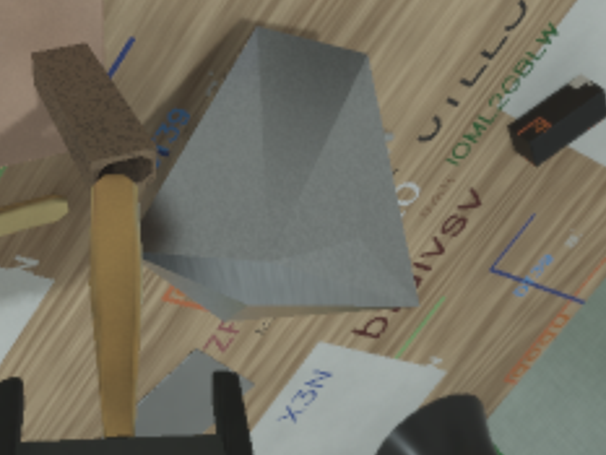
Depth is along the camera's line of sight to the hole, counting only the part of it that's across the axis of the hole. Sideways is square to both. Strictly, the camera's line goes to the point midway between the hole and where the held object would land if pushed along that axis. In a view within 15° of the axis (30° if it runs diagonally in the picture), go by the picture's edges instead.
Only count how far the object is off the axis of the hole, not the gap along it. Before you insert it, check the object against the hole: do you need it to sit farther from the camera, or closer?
Farther
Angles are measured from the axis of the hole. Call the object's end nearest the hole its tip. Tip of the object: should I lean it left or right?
Left.
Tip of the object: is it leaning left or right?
Right.
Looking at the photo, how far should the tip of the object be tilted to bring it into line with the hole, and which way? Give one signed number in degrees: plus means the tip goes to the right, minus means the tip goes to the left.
-15°
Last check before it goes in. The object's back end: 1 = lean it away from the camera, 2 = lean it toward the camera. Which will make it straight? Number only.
1
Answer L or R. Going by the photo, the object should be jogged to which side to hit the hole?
R
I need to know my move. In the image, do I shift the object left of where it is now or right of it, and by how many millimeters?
Right of it, 2.9 mm
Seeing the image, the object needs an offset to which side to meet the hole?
The right
